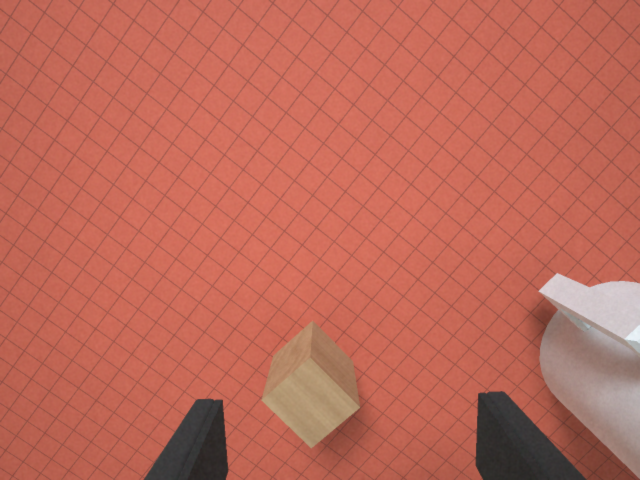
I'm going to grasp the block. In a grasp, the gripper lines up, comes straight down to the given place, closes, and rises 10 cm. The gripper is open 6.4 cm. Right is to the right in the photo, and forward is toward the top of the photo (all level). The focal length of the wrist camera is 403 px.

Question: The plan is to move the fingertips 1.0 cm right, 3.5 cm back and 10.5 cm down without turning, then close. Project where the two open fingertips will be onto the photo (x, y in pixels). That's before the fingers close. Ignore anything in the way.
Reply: (294, 367) and (416, 364)

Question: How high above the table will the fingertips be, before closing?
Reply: 1.0 cm

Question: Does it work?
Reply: No.

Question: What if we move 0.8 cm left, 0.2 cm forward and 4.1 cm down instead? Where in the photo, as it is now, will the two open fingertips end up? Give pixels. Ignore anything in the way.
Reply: (232, 355) and (411, 350)

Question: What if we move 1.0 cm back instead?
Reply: (227, 471) and (473, 465)

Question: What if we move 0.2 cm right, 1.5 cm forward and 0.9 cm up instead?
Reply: (224, 403) and (506, 396)

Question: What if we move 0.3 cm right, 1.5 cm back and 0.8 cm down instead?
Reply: (244, 467) and (472, 461)
